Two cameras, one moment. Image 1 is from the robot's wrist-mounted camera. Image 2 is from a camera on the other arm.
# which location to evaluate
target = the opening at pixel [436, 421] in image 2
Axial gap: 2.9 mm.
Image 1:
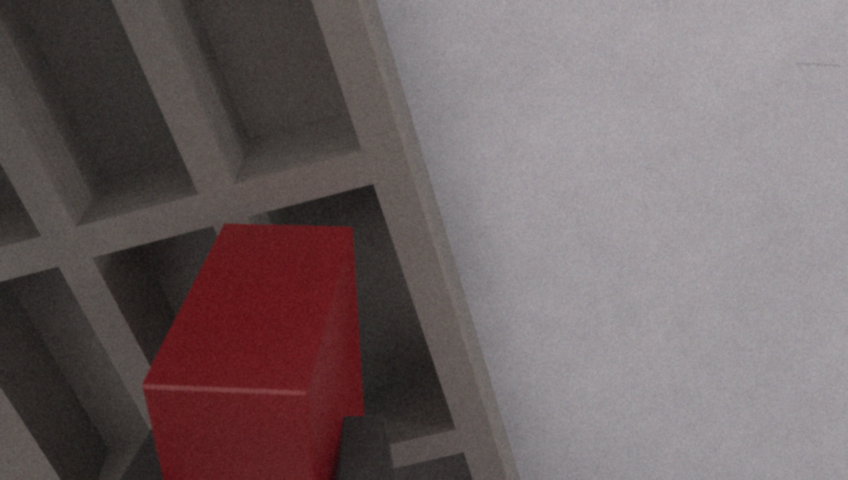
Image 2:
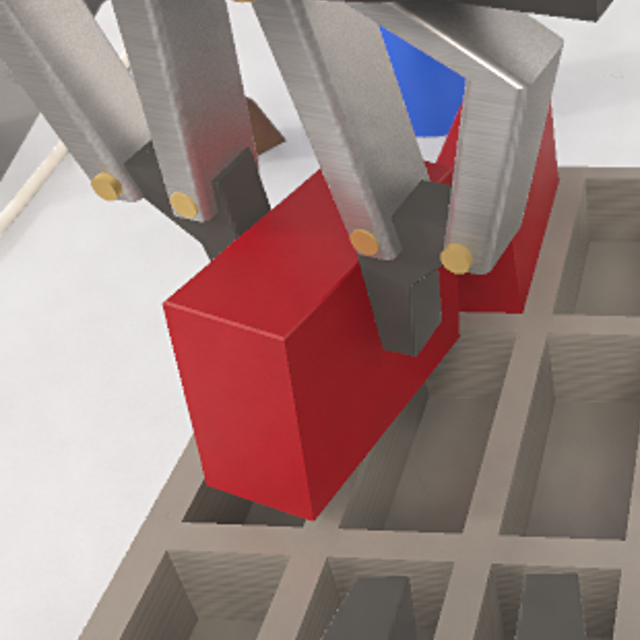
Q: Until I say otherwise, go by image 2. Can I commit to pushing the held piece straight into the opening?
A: Not yet. Tilt the held piece's back end 6.0° to the left and 2.3° further from the camera, pivoting on its leading end. Roll it 14.7° anticlockwise, as seen from its back end. Shift the held piece 15.4 mm to the right and 6.8 mm nearer to the camera. Then slide it straight in.
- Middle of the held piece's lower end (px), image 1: [302, 355]
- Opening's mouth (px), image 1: [213, 366]
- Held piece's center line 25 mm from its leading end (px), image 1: [270, 460]
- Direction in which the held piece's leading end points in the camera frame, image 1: [0.07, -0.52, 0.85]
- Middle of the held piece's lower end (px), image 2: [343, 406]
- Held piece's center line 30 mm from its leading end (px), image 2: [327, 275]
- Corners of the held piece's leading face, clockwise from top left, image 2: [368, 311], [460, 338], [314, 523], [206, 486]
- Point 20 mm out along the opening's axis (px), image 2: [418, 337]
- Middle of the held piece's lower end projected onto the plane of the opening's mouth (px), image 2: [347, 418]
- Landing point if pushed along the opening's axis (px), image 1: [303, 345]
